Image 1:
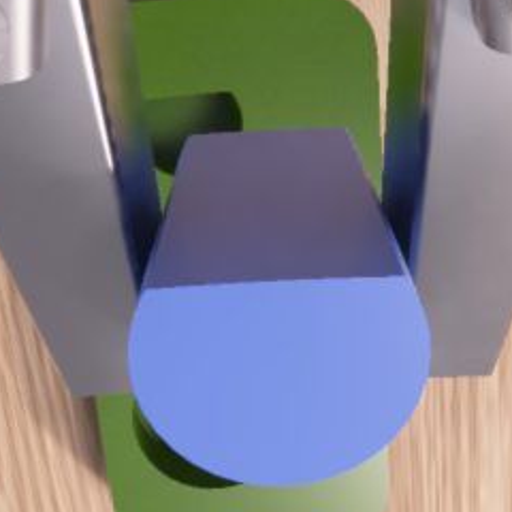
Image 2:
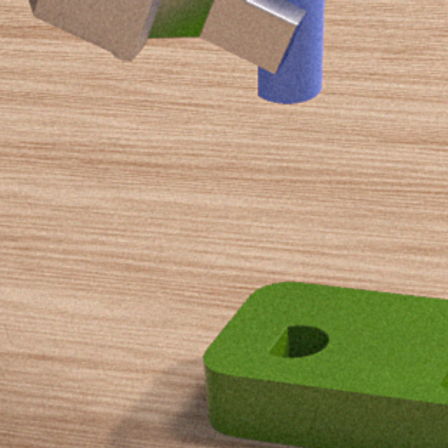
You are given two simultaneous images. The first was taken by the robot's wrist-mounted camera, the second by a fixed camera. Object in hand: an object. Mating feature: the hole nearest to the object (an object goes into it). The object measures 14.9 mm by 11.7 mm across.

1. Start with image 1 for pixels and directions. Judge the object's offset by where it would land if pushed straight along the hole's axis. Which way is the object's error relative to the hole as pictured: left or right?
Right

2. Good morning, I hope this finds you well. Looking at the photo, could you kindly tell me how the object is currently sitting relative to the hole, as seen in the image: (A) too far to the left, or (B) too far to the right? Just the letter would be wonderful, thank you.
B

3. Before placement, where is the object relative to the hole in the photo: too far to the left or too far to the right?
It's too far to the right.

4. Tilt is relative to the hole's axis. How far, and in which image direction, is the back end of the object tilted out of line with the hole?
6° to the left

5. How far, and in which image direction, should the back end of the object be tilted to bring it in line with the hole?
6° to the right

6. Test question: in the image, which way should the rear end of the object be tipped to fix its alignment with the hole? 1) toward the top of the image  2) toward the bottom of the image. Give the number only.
1

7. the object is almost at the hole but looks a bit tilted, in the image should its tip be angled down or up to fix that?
its tip should be angled down.
